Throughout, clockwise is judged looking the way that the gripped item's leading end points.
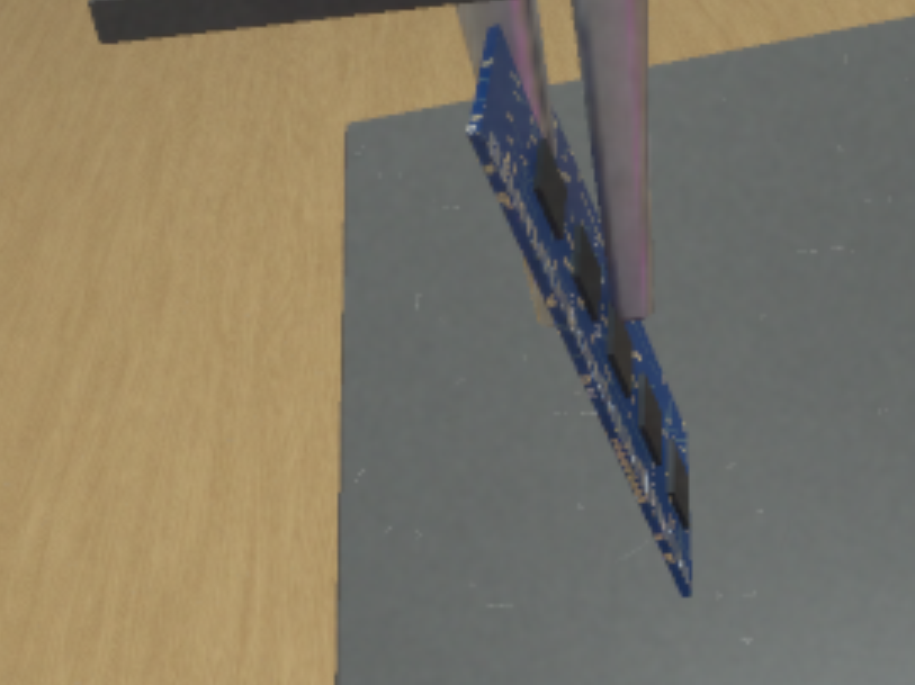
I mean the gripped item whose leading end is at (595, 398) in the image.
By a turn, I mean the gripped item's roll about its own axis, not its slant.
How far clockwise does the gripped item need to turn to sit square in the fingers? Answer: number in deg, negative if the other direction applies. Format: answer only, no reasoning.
-11
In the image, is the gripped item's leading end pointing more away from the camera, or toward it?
Toward
